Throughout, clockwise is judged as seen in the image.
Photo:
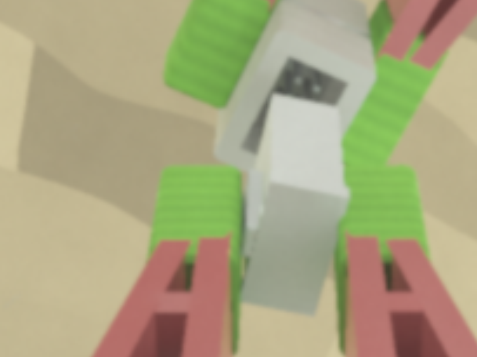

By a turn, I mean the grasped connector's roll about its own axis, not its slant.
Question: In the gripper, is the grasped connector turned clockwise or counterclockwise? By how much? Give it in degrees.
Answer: clockwise, 13 degrees
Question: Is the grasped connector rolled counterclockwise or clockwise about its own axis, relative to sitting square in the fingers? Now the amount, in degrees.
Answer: clockwise, 13 degrees
